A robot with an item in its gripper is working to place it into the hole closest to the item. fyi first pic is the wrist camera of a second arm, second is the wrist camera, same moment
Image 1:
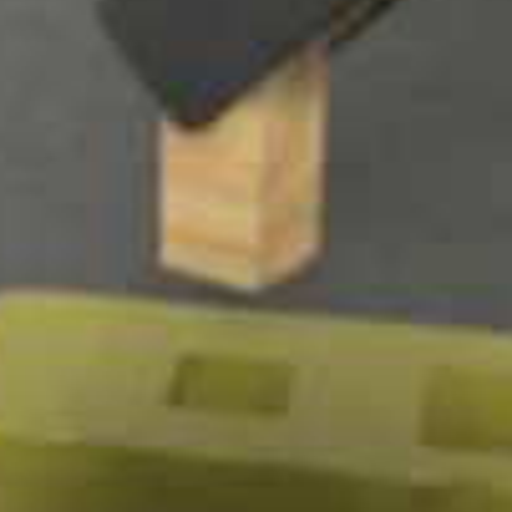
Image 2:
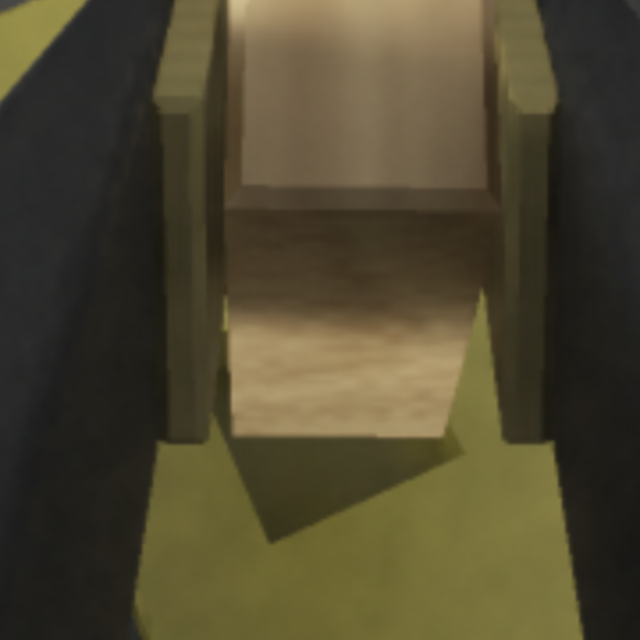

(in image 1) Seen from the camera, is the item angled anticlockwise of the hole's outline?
No

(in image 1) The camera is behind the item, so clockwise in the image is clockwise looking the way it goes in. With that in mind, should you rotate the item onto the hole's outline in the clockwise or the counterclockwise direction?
Rotate it in the counterclockwise direction.
